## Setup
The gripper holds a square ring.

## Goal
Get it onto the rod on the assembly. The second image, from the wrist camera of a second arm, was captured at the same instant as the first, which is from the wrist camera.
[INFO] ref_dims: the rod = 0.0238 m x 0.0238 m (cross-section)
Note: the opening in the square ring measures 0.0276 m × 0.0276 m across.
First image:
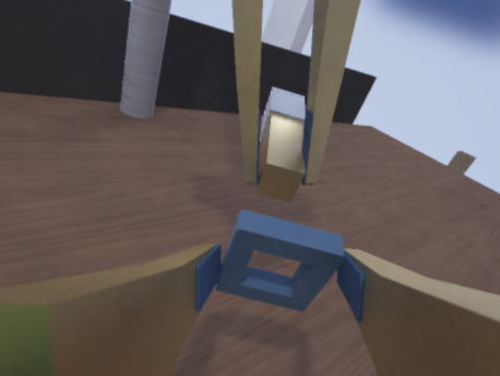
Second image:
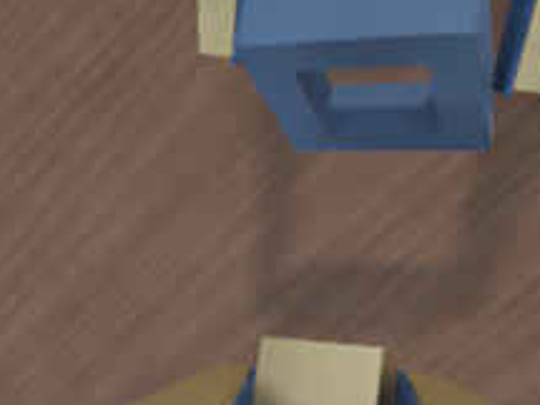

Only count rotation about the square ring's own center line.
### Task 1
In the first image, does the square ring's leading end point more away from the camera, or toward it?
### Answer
away
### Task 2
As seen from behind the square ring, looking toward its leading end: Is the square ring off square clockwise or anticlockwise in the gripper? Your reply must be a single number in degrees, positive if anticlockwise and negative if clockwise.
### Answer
-18
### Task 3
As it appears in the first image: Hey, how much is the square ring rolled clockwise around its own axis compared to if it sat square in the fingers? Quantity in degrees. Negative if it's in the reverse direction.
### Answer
18
